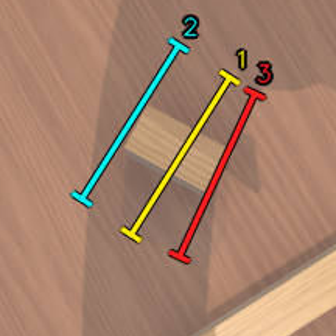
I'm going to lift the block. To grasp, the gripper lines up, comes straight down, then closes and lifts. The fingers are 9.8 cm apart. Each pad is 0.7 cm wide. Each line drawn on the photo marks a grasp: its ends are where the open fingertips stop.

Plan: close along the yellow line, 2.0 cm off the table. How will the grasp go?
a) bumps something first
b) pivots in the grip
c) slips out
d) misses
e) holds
e
